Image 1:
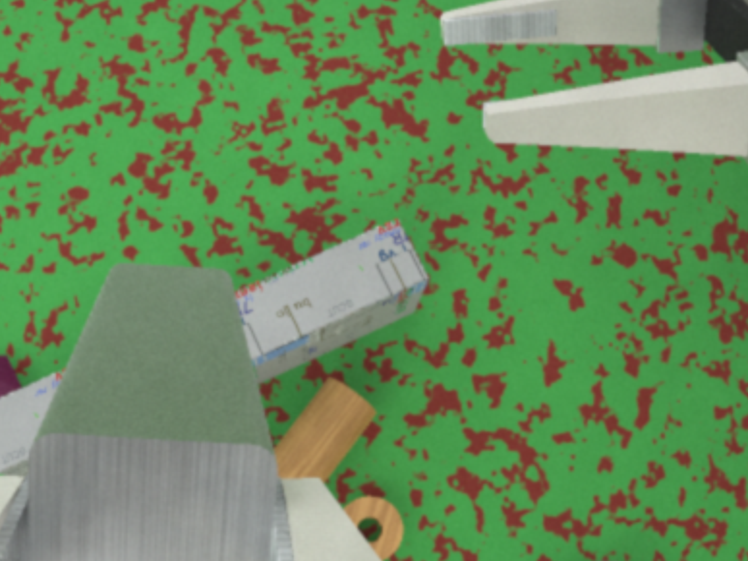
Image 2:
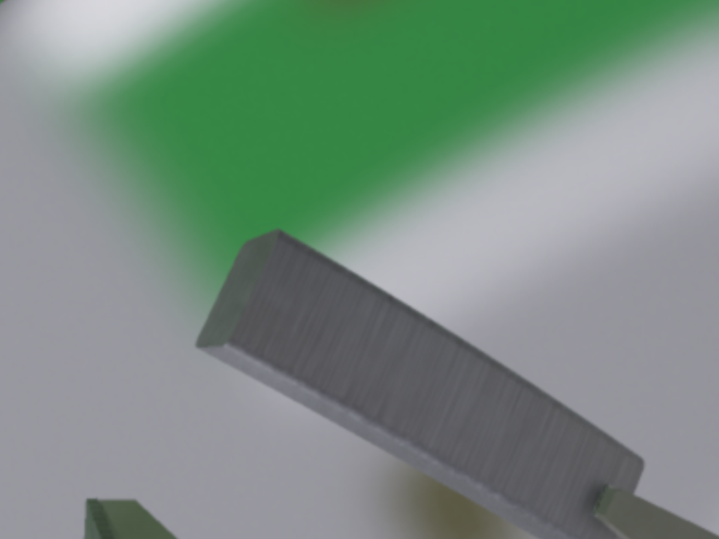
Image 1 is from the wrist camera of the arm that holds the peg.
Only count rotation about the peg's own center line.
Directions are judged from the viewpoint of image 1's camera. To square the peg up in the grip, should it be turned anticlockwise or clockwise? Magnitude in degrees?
Anticlockwise, 4 degrees
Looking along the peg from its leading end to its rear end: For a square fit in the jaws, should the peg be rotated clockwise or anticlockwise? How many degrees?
Clockwise, 4 degrees
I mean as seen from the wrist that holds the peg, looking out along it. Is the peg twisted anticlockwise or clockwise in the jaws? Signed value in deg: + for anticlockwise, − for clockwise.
-4
